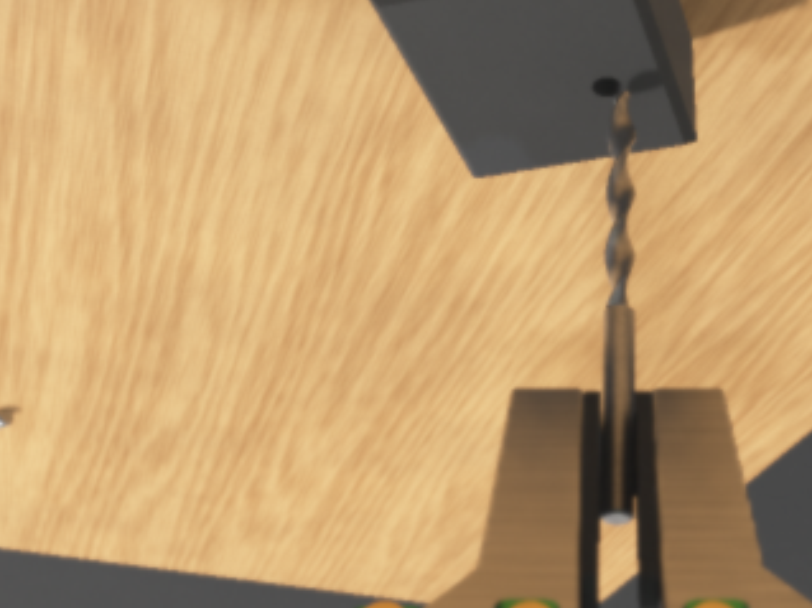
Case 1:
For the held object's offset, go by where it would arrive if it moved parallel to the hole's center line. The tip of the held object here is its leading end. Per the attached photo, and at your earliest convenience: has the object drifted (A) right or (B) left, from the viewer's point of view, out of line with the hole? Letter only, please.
A
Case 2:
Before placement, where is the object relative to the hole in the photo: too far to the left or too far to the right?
It's too far to the right.
